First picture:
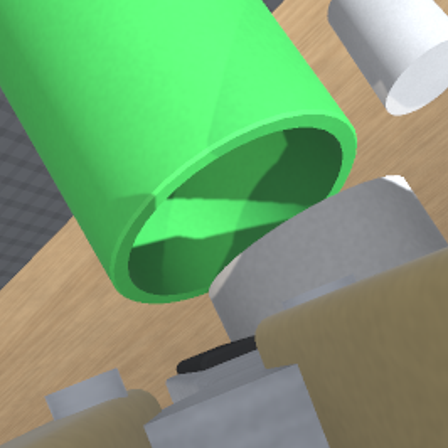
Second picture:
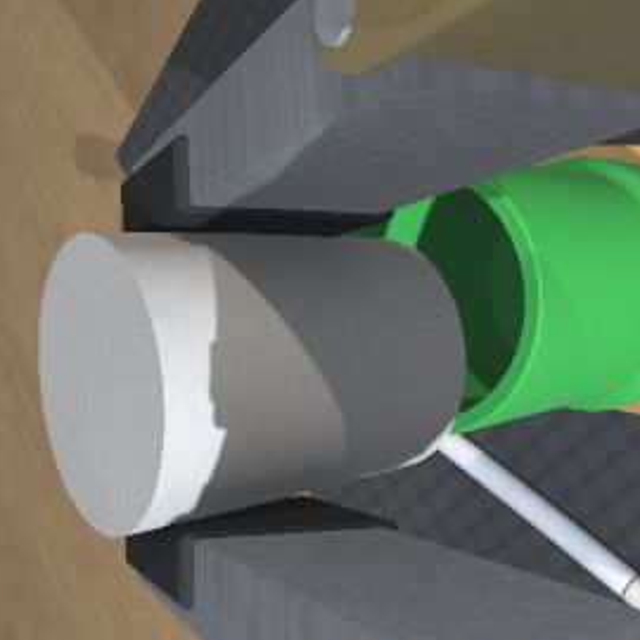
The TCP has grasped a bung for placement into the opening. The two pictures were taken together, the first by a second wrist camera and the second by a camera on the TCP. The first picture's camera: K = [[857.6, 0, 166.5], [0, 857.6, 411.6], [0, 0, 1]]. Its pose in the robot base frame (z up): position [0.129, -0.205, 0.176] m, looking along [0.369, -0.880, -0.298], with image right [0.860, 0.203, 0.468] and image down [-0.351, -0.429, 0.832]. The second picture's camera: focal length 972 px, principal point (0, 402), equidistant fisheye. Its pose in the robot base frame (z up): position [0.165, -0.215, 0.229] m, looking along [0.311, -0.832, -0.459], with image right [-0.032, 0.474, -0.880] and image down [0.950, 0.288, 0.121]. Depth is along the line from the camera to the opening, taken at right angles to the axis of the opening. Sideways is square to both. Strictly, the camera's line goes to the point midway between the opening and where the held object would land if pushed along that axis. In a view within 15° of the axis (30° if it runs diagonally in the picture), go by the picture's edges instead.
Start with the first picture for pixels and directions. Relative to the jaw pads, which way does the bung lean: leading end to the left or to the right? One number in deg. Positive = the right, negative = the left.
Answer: -5
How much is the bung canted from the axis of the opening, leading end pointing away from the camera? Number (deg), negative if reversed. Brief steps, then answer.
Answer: If it were straight, the bung would be seen about 68° from end-on
It's seen about 77° from end-on
Its tail end leans 77 - 68 = 9° further from the camera, so its leading end points nearer to the camera
Answer: -9
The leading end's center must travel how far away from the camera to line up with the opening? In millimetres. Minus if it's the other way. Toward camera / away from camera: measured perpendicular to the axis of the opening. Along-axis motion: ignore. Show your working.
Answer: The first picture: leading end at (305, 242), opening at (236, 219)
The second picture: leading end at (386, 353), opening at (422, 296)
Let g be the gap along the axis, d the offset away from the first picture's camera, and s the offset to the right in the first picture
s ≈ 5.7 mm
In the first picture it looks 7.4 mm out along the axis: 0.9 g + 0.43 d - 0.01 s = 7.4
In the second picture it looks 5.2 mm out along the axis: 0.6 g + 0.75 d - 0.27 s = 5.2
Solving: g = 6.5 mm, d = 3.8 mm
Answer: -3.8
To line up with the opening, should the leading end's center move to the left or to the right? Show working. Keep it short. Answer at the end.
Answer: Leading end at (305, 242), opening at (236, 219)
Gap along the axis ≈ 6.5 mm
Pushed straight in, it lands at (280, 204)
Its miss has a component of 45.0 px to the right
Scale that way ≈ 7.87 px/mm
Offset = 45.0 / 7.87 = 5.7 mm
Answer: Left
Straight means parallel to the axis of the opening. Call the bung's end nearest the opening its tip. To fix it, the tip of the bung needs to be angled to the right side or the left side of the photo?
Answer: It needs to be angled to the left side.
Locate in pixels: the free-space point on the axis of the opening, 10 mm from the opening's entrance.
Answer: (275, 280)
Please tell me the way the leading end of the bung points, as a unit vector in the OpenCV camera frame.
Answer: [-0.46, -0.88, 0.13]
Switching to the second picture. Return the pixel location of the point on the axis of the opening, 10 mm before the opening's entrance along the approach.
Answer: (374, 300)
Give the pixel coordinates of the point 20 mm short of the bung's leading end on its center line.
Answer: (255, 367)
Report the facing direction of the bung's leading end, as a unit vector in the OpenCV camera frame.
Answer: [0.95, -0.11, 0.30]
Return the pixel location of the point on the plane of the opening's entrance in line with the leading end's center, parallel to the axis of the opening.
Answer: (417, 348)
